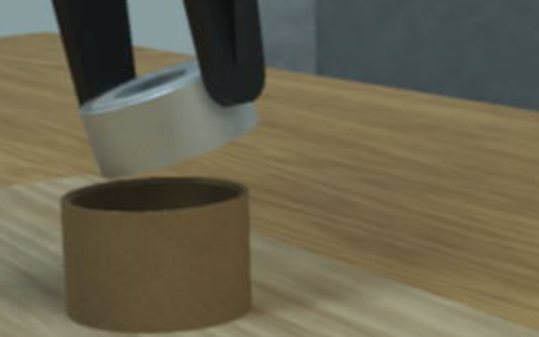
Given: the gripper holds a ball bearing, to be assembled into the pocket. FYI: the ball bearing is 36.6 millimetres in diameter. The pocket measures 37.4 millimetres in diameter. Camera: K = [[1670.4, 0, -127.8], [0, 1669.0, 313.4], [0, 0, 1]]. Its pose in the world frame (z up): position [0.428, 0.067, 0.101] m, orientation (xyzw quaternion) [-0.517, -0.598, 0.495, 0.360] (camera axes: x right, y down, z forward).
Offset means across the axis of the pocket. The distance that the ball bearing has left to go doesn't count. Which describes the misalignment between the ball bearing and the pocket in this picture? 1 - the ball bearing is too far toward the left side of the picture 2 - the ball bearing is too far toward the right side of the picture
2
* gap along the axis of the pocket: 10.3 mm
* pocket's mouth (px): (153, 193)
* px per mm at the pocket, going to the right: 4.5
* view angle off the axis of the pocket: 79°
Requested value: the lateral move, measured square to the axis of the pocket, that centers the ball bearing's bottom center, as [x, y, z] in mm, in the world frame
[1.1, -6.0, 0.0]
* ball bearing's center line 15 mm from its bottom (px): (157, 83)
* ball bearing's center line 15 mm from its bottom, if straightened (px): (176, 79)
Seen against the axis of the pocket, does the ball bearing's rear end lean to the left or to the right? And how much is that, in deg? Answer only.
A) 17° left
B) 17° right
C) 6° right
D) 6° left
A
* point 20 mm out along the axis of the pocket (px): (150, 105)
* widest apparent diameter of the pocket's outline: 167 px
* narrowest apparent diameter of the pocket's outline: 32 px
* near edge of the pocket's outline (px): (153, 210)
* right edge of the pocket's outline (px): (237, 189)
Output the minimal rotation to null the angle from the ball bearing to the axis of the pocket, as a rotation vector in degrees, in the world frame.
[-17, -2, 0]
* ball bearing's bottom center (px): (179, 146)
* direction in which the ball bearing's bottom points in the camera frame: [0.36, 0.91, 0.21]
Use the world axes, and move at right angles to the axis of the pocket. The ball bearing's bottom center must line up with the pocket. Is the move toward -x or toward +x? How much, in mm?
+x, 1.1 mm
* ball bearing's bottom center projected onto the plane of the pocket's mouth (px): (180, 191)
